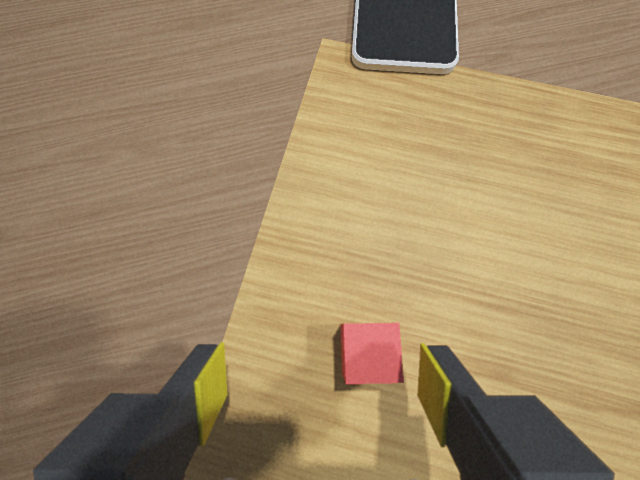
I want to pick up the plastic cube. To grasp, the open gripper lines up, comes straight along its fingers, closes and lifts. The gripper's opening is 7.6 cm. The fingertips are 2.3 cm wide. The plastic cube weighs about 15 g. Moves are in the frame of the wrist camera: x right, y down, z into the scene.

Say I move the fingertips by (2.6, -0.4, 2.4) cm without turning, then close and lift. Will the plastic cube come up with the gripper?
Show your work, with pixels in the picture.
Open fingertips: (296, 339) and (456, 339)
Their height above the table: 1.9 cm
Way in: clear.
The fingers overlap it by 1.3 cm from their tips.
Width at the pads: 2.5 cm
Once gripped, the pads press on it head-on.
Weight: about 15 g
Center of mass: (369, 350)
The pads can hold that.
Answer: Yes.

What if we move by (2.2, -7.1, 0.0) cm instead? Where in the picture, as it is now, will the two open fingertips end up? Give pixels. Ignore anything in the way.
(280, 188) and (472, 188)
